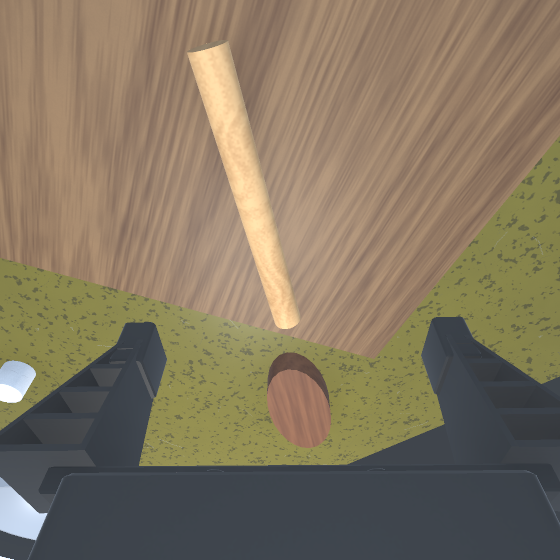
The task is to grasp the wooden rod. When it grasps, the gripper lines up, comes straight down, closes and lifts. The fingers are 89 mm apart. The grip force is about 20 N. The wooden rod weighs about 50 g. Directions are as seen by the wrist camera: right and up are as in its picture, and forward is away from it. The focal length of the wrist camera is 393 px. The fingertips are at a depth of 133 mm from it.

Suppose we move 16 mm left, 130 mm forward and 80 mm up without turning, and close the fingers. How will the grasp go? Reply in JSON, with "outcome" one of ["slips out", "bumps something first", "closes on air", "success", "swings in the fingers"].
{"outcome": "success"}

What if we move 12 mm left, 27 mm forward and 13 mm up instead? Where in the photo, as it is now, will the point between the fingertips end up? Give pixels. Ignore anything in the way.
(260, 296)

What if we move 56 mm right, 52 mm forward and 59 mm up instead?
(407, 196)

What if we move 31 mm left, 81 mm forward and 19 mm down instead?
(230, 352)

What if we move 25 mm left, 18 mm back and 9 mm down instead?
(210, 379)
